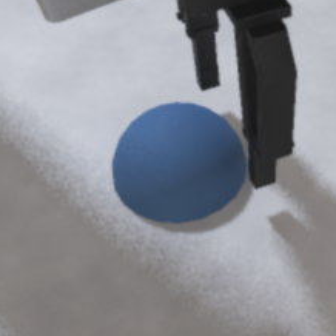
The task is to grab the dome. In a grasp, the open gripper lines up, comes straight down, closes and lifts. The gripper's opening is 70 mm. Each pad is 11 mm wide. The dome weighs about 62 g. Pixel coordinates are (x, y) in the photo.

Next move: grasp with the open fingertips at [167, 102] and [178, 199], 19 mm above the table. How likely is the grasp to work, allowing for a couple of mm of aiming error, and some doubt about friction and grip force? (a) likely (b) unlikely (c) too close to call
c
